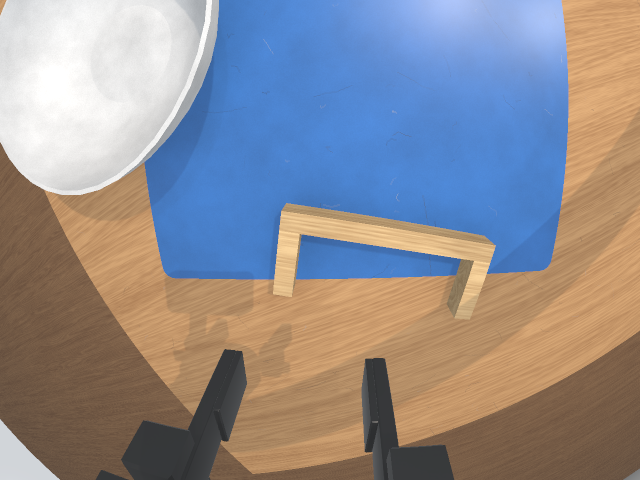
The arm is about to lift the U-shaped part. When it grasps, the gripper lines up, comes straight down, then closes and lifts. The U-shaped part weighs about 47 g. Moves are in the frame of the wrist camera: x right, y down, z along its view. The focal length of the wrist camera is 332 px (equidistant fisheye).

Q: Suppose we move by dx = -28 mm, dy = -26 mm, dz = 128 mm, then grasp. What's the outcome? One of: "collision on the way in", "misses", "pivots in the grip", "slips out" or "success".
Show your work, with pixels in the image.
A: Open fingertips: (245, 271) and (305, 273)
Their height above the table: 8 mm
Way in: clear.
The fingers overlap it by 14 mm from their tips.
Width at the pads: 16 mm
Once gripped, the pads press on it head-on.
Weight: about 47 g
Center of mass: (387, 249), 78 mm horizontally from the middle of where it's gripped
The pads can hold that.
Answer: success

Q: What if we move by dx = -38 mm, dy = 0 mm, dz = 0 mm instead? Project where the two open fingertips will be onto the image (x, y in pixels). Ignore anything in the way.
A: (158, 359) and (263, 374)

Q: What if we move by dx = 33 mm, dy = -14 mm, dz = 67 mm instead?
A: (326, 302) and (405, 304)

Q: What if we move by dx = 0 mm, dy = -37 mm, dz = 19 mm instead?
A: (251, 270) and (359, 274)

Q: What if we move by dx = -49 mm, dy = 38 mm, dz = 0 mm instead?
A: (150, 430) and (244, 450)

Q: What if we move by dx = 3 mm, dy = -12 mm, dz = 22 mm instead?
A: (261, 325) and (365, 330)

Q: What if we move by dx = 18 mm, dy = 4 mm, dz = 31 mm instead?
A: (296, 353) and (392, 356)

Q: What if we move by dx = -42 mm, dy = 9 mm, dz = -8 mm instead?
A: (143, 385) and (250, 403)

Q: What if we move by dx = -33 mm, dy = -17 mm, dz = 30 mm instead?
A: (193, 308) and (285, 315)
